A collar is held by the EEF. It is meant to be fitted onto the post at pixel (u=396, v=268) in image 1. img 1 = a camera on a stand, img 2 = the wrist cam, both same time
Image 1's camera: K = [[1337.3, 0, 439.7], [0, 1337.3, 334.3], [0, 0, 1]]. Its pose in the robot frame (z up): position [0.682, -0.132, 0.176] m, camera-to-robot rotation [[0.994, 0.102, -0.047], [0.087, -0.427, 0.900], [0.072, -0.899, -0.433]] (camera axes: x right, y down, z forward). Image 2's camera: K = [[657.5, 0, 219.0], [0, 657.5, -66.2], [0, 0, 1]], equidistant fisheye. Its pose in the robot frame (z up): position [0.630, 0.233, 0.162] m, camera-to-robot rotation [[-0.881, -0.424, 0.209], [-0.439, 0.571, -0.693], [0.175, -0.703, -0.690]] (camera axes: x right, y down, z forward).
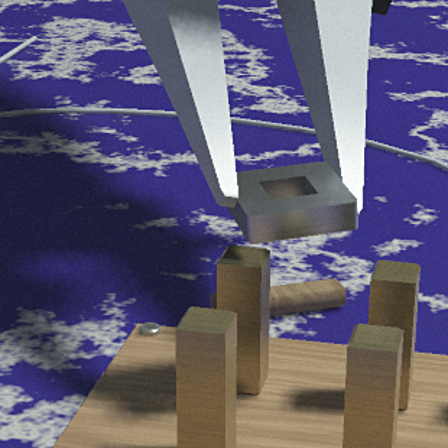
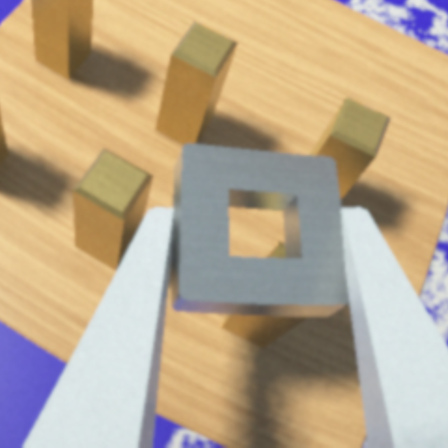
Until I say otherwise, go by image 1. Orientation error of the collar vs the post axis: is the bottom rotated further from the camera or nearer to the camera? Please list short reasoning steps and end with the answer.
If it were straight, the collar would be seen about 69° from end-on
It's seen about 66° from end-on
Its top leans 69 - 66 = 3° nearer to the camera, so its bottom points further from the camera
Final answer: further
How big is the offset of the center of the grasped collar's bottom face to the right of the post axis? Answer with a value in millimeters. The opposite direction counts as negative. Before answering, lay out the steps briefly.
Bottom at (289, 215), post at (396, 268)
Gap along the axis ≈ 11.1 mm
Pushed straight on, it lands at (288, 255)
Its miss has a component of 108.0 px to the left
Scale that way ≈ 3.87 px/mm
Offset = 108.0 / 3.87 = 27.9 mm
Final answer: -27.9
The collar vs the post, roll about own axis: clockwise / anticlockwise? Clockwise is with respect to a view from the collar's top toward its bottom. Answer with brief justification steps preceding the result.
Across its bottom, its midline runs from (235, 222) to (342, 207)
Matched to the post, that would run from (235, 212) to (344, 218)
So it's rolled about 27° anticlockwise
Final answer: anticlockwise
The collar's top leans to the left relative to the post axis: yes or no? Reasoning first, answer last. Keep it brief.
Bottom at (289, 215)
10 mm back along its center line: (288, 179)
If it were straight, that would be at (290, 178)
The difference has a component of 2.1 px to the left
At about 3.97 px/mm, that's 2.1 / 3.97 = 0.5 mm
Its top leans asin(0.5 / 10) = 3° that way, so its bottom points to the right
Final answer: yes
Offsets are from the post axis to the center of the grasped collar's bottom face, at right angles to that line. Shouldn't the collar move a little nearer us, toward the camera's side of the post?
Yes
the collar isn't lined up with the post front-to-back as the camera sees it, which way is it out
back, away from the camera
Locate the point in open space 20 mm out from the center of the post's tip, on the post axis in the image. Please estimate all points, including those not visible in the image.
(400, 195)
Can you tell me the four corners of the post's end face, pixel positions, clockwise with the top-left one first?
(380, 259), (416, 263), (412, 277), (375, 273)
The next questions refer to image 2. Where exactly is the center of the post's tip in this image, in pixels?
(113, 181)
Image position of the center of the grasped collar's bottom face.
(251, 239)
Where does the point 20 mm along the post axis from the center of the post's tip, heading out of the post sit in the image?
(118, 135)
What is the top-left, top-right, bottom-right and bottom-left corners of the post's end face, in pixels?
(105, 151), (146, 174), (122, 211), (80, 187)
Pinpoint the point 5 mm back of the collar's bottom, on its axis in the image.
(260, 229)
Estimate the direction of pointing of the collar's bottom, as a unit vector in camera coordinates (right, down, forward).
[-0.24, 0.72, 0.65]
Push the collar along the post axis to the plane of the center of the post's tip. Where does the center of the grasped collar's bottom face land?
(239, 258)
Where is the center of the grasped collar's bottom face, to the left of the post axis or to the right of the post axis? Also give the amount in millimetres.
right, 27.6 mm
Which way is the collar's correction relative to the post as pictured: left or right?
Left
